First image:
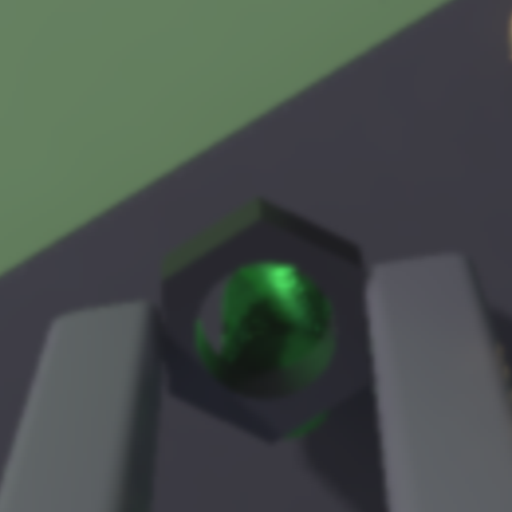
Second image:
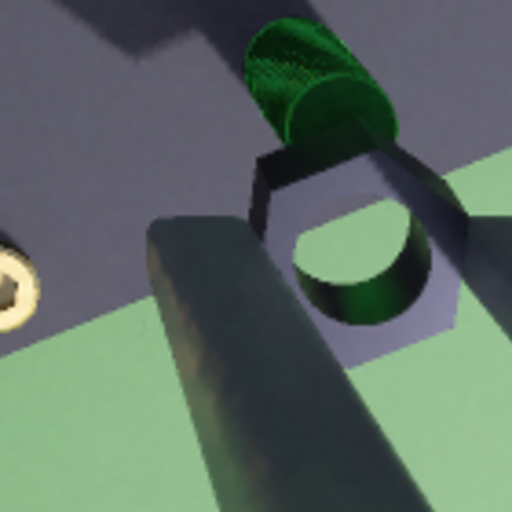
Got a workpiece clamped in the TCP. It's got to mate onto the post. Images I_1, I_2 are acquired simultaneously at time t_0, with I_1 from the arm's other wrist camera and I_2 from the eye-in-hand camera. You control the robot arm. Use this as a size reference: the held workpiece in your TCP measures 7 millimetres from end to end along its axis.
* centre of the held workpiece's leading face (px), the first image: (264, 305)
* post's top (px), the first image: (278, 386)
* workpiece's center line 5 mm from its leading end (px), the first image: (265, 325)
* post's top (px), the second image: (342, 130)
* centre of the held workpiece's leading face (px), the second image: (343, 220)
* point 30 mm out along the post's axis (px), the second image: (456, 281)
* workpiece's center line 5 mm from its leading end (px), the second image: (357, 249)
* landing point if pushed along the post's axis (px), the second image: (341, 217)
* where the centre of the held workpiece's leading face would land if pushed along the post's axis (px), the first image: (264, 302)
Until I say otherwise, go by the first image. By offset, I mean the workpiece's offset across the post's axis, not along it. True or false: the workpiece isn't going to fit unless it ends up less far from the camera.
False
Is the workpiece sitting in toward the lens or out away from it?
in
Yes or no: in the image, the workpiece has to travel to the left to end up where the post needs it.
No
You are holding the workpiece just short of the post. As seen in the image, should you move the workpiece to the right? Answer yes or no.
Yes
